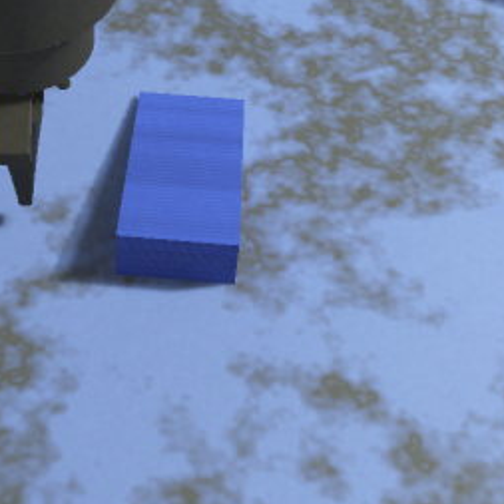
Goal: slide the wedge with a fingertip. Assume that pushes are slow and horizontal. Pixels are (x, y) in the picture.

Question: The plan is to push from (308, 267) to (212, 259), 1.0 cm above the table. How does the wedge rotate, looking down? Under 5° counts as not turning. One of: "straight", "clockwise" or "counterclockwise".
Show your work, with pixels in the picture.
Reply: In the picture, it goes mostly left.
The center of mass is at (182, 194).
The push's line passes below the center of mass.
Pushing left, below the center of mass, turns it clockwise.
Answer: clockwise
